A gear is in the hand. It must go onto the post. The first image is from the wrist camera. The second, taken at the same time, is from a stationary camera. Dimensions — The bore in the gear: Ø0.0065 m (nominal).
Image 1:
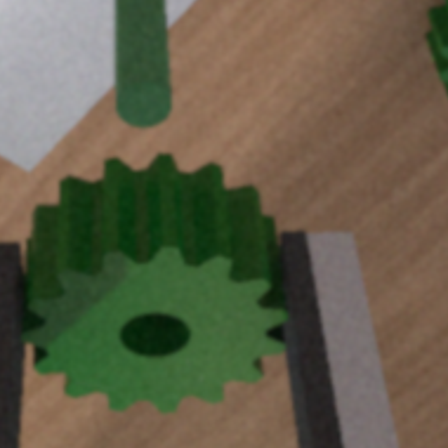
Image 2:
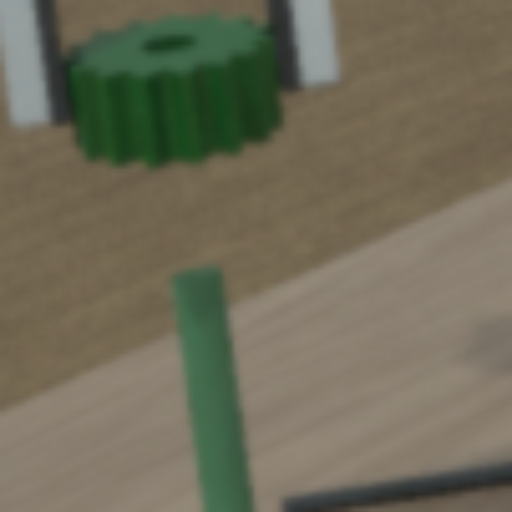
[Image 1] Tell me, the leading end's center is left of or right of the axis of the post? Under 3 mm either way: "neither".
neither
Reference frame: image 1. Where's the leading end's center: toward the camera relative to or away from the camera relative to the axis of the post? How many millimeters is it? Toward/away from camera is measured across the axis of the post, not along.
away, 3.0 mm
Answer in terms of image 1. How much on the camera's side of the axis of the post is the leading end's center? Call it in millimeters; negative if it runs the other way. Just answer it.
-3.0
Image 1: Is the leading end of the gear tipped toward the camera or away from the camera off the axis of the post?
toward
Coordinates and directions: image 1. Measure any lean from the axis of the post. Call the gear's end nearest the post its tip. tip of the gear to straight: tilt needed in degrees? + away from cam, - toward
+7°
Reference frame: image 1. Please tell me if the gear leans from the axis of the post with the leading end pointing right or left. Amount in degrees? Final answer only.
0 degrees
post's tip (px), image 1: (143, 105)
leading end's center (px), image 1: (151, 240)
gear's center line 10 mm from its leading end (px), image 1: (154, 326)
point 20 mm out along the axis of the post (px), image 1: (148, 237)
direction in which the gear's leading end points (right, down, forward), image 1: [-0.02, -0.61, 0.80]
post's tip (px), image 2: (196, 273)
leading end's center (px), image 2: (180, 134)
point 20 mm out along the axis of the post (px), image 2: (173, 106)
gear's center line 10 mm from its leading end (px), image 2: (169, 51)
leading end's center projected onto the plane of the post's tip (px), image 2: (200, 278)
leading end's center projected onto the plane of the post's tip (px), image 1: (147, 127)
